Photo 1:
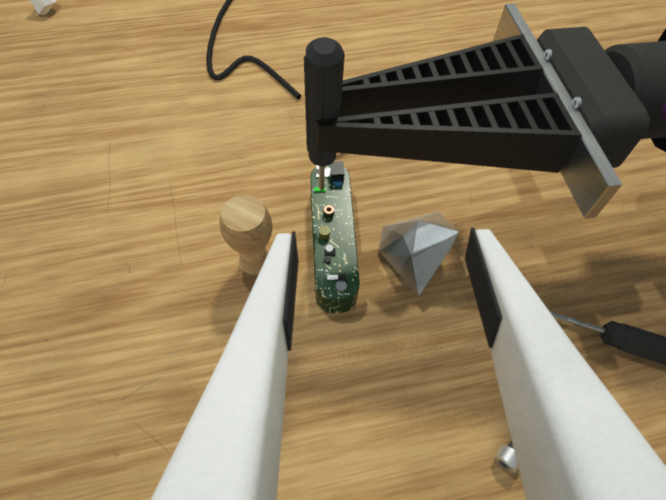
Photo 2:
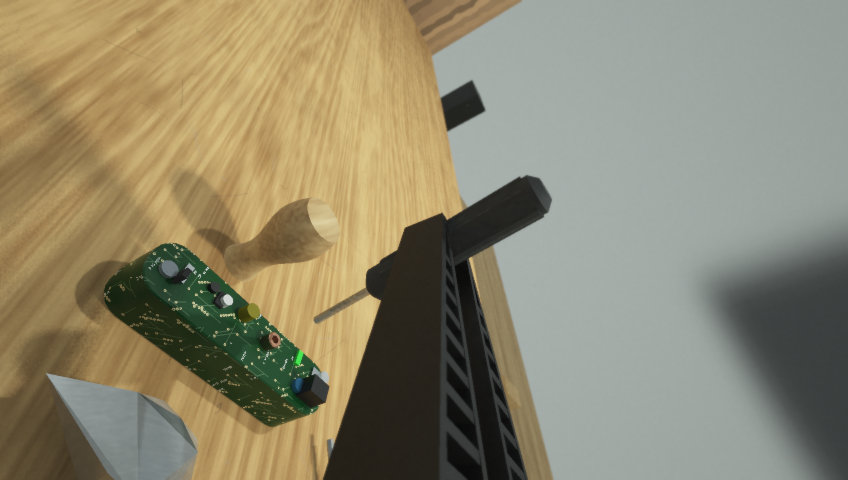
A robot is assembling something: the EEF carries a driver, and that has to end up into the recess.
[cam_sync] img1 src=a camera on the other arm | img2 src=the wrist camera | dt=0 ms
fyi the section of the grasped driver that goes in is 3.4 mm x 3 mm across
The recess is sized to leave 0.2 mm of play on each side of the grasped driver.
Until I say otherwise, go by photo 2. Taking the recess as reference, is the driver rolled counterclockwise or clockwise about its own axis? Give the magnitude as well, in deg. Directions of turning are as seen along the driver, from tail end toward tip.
Unclear from this view: somewhere between 27 degrees clockwise and 15 degrees counterclockwise. I'd look again from closer, or from another side.
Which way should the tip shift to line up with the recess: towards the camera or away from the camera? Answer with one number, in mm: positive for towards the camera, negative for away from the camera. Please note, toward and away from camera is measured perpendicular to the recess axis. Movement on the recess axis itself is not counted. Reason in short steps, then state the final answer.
Photo 2: tip at [315, 320], recess at [275, 339]
Photo 1: tip at [321, 188], recess at [328, 209]
Let g be the gap along the axis, d the offset away from photo 2's camera, and s the offset downward in photo 2
s ≈ -0.6 mm
In photo 2 it looks 17.4 mm out along the axis: 0.76 g + 0.65 d = 17.4
In photo 1 it looks -4.6 mm across the axis (right is positive): -0.86 d + 0.51 s = -4.6
Solving: g = 18.6 mm, d = 5.0 mm
So: 5.0
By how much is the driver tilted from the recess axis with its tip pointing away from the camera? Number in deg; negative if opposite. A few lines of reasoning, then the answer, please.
If it were straight, the driver would be seen about 55° from end-on
It's seen about 51° from end-on
Its tail end leans 55 - 51 = 4° towards the camera, so its tip points away from the camera
So: 4
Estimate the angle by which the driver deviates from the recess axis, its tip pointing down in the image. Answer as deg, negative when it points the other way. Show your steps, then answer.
Tip at [315, 320]
50 mm back along its center line: [409, 267]
If it were straight, that would be at [417, 277]
The difference has a component of 12.4 px up in the image
At about 2.61 px/mm, that's 12.4 / 2.61 = 4.8 mm
Its tail end leans asin(4.8 / 50) = 6° that way, so its tip points down in the image
So: 6
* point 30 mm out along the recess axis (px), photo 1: [329, 179]
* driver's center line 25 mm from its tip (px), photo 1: [322, 164]
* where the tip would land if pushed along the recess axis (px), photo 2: [282, 335]
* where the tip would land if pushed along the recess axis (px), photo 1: [321, 206]
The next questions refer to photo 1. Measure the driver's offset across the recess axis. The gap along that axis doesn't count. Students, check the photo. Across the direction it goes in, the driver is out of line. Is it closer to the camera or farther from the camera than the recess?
Farther
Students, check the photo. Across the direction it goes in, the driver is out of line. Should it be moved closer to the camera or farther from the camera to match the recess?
Closer
